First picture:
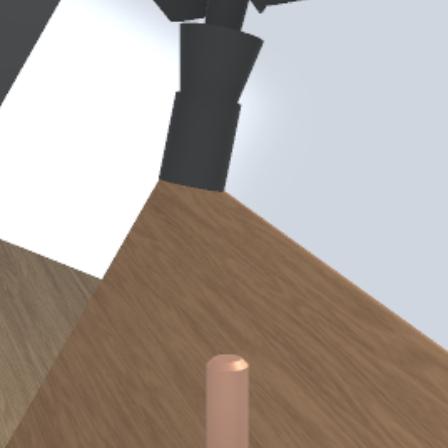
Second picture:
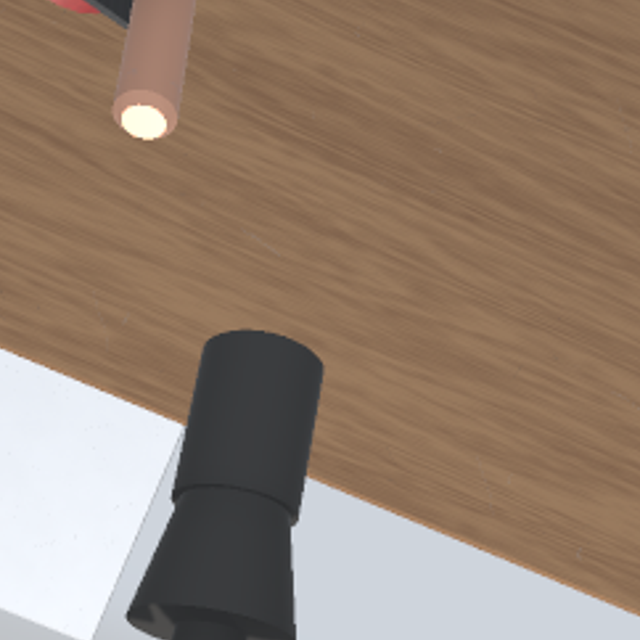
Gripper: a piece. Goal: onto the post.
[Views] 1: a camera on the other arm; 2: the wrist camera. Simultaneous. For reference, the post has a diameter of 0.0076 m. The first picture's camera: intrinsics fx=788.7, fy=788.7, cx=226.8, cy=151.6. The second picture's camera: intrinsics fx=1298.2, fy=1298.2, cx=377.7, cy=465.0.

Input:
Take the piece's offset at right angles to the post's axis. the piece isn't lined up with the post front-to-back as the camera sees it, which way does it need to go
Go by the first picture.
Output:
forward, toward the camera
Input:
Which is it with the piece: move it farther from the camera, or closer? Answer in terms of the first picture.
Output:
Move it closer to the camera, 15 mm.
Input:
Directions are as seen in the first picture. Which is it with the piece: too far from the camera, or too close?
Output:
Too far from the camera, 15 mm.
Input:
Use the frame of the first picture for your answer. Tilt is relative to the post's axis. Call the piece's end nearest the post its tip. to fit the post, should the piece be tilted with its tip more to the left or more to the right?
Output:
right
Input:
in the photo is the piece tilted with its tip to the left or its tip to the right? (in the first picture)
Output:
left
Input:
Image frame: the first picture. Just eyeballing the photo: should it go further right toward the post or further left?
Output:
It should go further right.
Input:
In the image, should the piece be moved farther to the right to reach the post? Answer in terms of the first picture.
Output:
Yes
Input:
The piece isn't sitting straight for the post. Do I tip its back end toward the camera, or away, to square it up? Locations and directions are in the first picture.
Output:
Toward
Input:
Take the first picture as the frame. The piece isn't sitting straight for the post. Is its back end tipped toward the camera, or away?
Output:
Away
